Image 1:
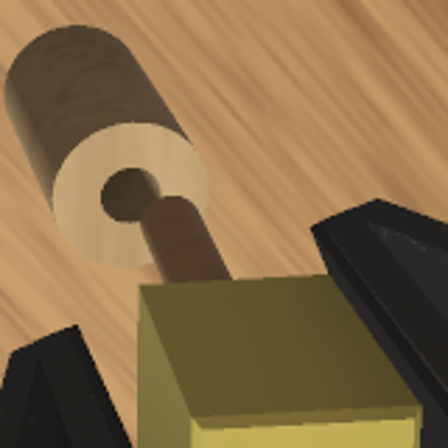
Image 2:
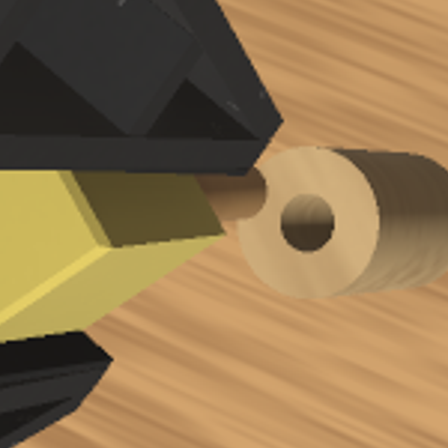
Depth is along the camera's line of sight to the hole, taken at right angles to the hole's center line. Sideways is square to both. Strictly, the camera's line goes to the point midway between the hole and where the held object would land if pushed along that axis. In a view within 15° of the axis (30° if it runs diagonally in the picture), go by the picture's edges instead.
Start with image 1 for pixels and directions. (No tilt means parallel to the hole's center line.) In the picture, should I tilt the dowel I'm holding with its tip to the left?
Yes
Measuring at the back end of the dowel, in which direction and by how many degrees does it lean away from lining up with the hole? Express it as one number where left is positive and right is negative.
+3°
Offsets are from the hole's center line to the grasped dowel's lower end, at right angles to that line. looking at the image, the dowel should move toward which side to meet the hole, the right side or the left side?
the left side
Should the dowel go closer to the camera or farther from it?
Farther
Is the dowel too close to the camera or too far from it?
Too close
